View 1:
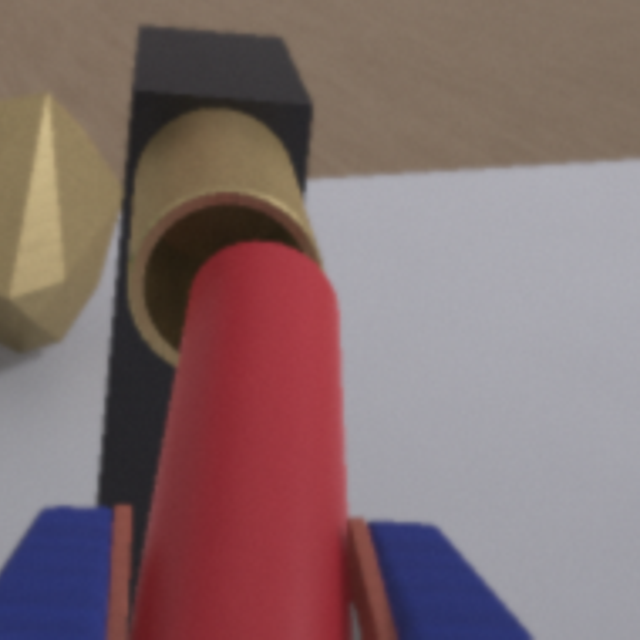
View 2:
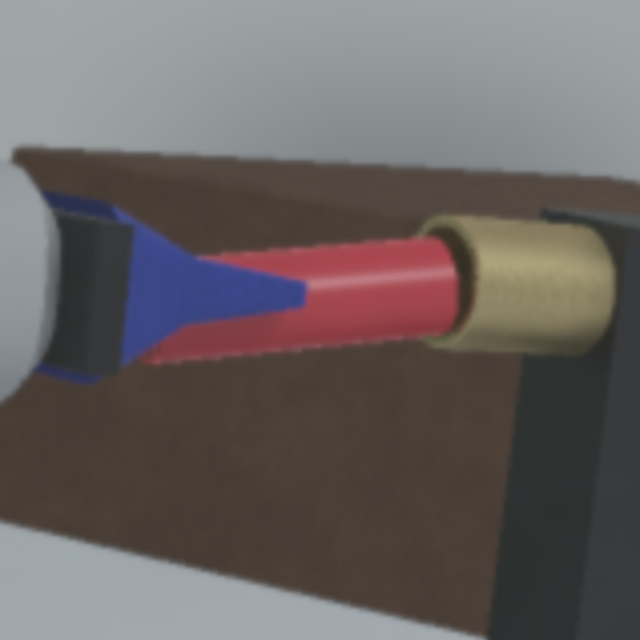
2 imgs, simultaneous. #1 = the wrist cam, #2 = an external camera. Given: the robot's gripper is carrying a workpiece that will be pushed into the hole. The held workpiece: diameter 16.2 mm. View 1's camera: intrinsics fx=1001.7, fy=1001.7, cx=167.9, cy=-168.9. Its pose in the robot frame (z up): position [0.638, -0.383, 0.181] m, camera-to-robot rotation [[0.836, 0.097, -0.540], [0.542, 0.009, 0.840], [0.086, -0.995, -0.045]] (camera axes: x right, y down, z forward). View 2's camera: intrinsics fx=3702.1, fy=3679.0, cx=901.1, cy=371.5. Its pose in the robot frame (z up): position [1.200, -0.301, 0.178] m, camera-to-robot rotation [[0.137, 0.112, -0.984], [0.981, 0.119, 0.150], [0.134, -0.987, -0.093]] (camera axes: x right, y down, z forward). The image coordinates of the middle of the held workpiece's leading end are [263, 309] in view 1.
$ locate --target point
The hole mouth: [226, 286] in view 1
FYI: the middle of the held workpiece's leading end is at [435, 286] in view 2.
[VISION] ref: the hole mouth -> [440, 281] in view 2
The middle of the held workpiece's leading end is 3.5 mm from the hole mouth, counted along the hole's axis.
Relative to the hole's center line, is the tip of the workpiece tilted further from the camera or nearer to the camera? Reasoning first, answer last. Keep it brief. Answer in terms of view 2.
Tip at [435, 286]
20 mm back along its center line: [322, 296]
If it were straight, that would be at [331, 279]
The difference has a component of 9.8 px further from the camera
At about 3.42 px/mm, that's 9.8 / 3.42 = 2.9 mm
Its tail end leans asin(2.9 / 20) = 8° that way, so its tip points nearer to the camera
=> nearer
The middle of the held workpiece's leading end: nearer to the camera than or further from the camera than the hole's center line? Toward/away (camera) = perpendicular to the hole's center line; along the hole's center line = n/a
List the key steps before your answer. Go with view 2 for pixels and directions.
View 2: tip at [435, 286], hole at [440, 281]
View 1: tip at [263, 309], hole at [226, 286]
Let g be the gap along the axis, d the offset away from view 2's camera, and s the offset downward in view 2
s ≈ 0.8 mm
In view 2 it looks 0.7 mm out along the axis: 0.82 g + 0.57 d = 0.7
In view 1 it looks 3.7 mm across the axis (right is positive): -0.99 d - 0.1 s = 3.7
Solving: g = 3.5 mm, d = -3.8 mm
=> nearer
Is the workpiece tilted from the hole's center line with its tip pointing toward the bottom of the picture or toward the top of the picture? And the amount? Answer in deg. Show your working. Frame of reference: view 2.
Tip at [435, 286]
20 mm back along its center line: [322, 296]
If it were straight, that would be at [331, 279]
The difference has a component of 17.6 px toward the bottom of the picture
At about 6.21 px/mm, that's 17.6 / 6.21 = 2.8 mm
Its tail end leans asin(2.8 / 20) = 8° that way, so its tip points toward the top of the picture
=> 8° up
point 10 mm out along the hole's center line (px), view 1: [232, 335]
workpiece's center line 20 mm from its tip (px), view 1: [253, 456]
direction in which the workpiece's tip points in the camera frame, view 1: [0.14, -0.19, 0.97]
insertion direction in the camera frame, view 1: [0.00, -0.05, 1.00]
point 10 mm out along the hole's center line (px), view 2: [389, 278]
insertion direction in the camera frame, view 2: [0.75, 0.04, 0.66]
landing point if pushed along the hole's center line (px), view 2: [453, 287]
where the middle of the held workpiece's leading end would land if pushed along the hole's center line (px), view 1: [260, 292]
